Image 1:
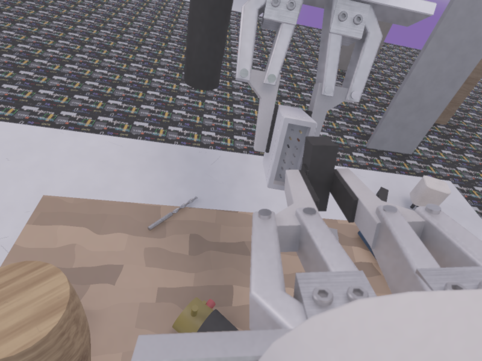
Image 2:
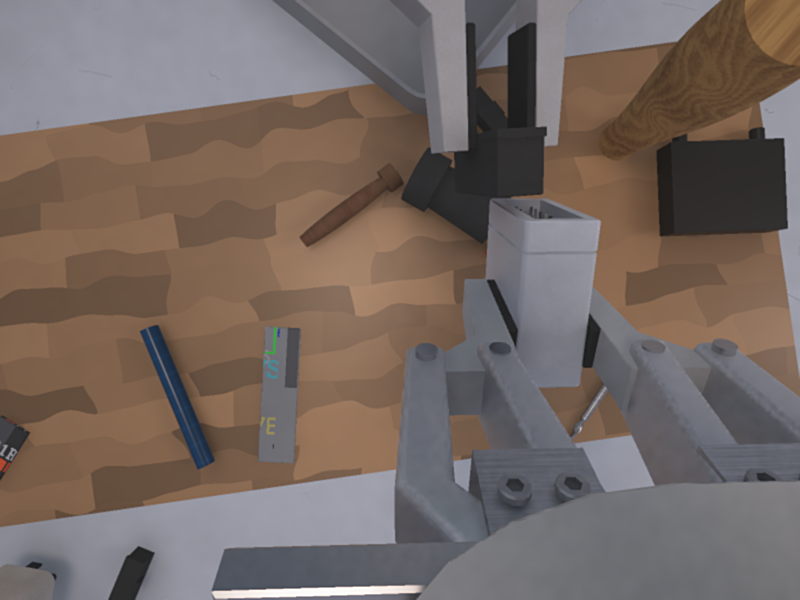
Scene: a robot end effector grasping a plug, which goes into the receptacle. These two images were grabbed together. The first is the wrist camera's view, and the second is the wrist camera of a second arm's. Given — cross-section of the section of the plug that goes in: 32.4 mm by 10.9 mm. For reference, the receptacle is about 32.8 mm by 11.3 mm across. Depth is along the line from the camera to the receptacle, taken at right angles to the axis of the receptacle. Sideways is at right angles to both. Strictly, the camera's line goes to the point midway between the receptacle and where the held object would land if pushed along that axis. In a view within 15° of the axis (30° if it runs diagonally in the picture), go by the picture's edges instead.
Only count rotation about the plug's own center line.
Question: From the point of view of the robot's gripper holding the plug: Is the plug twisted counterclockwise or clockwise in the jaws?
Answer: clockwise
